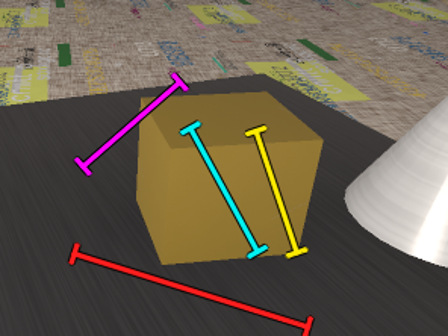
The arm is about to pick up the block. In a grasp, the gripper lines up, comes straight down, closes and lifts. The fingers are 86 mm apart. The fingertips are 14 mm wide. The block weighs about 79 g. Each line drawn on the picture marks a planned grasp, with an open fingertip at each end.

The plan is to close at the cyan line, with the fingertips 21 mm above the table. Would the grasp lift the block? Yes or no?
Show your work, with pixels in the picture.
Open fingertips: (190, 128) and (257, 251)
Way in: clear.
The fingers overlap it by 22 mm from their tips.
Width at the pads: 42 mm
Once gripped, the pads press on it head-on.
Weight: about 79 g
Center of mass: (217, 173), 0 mm horizontally from the middle of where it's gripped
The pads can hold that.
Answer: Yes
